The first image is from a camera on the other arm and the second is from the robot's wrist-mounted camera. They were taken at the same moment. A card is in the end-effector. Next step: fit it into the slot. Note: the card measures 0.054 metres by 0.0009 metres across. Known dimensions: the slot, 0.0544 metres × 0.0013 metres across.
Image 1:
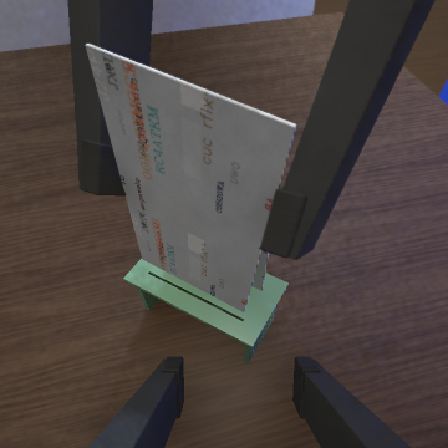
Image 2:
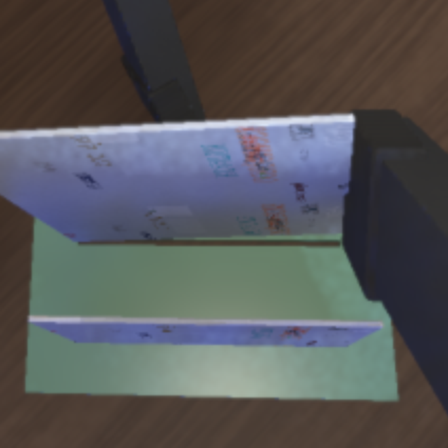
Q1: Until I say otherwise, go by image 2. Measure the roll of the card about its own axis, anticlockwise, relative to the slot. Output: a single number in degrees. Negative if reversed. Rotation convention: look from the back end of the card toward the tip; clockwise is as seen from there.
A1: 1

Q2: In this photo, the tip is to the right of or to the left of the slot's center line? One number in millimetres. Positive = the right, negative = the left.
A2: 0

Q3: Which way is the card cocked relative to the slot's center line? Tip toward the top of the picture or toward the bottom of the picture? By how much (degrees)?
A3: 0°

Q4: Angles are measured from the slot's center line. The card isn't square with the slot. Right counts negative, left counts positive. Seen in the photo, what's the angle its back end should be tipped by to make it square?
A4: -5°

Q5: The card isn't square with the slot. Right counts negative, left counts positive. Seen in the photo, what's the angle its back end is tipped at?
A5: 5°

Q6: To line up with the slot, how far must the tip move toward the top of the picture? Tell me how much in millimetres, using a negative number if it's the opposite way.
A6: 0

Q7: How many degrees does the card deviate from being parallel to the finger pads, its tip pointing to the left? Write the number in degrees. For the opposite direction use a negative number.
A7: -11
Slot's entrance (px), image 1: (193, 295)
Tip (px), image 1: (191, 284)
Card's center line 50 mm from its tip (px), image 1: (188, 203)
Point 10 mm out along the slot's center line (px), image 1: (191, 283)
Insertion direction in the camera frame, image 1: [0.01, 0.52, 0.86]
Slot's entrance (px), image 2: (207, 242)
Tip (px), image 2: (206, 235)
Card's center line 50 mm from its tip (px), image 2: (170, 186)
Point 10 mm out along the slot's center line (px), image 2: (206, 235)
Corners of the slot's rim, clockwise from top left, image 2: (82, 238), (335, 240), (335, 246), (81, 245)
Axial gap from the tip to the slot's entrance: 9 mm
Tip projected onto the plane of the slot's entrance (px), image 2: (207, 242)
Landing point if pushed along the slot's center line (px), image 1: (193, 295)
